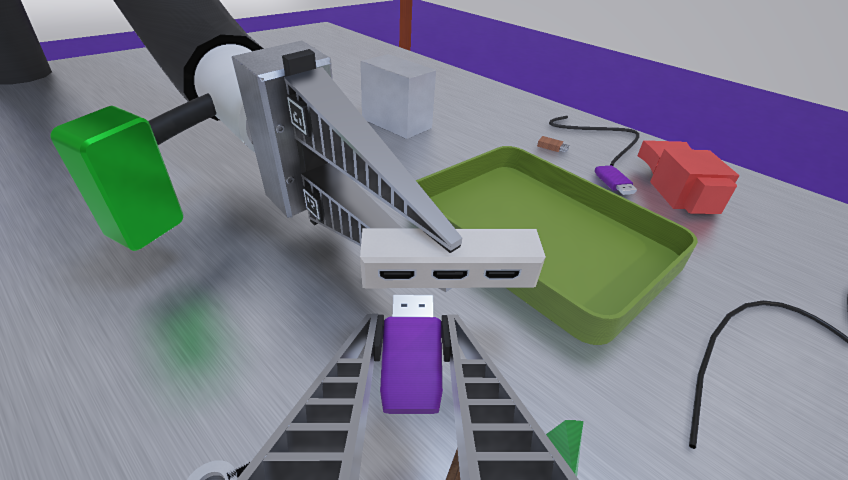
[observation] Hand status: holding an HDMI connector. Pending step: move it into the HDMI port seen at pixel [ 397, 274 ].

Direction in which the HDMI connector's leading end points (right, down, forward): [-0.01, -0.82, 0.58]
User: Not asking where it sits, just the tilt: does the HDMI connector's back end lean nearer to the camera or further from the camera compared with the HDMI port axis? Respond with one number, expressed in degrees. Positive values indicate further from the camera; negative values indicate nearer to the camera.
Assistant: +12
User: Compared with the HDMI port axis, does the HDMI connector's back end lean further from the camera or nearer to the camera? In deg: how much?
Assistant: Further, 12°
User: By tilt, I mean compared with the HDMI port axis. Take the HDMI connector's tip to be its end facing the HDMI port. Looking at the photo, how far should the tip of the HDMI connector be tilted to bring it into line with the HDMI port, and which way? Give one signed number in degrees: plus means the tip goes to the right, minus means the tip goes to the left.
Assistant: -2°
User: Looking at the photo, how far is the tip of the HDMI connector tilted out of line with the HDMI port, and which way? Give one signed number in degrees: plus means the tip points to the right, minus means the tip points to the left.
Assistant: 2°
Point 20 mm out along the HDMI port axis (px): (397, 313)
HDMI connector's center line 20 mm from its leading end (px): (412, 350)
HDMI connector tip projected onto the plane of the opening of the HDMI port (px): (411, 249)
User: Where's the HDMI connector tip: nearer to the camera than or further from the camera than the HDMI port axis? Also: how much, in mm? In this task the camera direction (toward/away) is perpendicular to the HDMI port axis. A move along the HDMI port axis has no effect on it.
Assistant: Nearer, 15.2 mm
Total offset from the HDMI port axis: 16.4 mm
